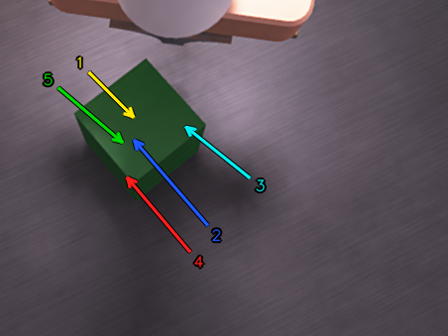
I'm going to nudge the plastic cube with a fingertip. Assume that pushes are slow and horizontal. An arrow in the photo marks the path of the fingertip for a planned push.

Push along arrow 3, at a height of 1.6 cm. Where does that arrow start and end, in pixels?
From [249, 177] to [186, 127]

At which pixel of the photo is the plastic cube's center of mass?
[140, 133]

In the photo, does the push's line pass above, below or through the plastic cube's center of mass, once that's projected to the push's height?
Above it

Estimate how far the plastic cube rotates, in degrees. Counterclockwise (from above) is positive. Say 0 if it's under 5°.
25
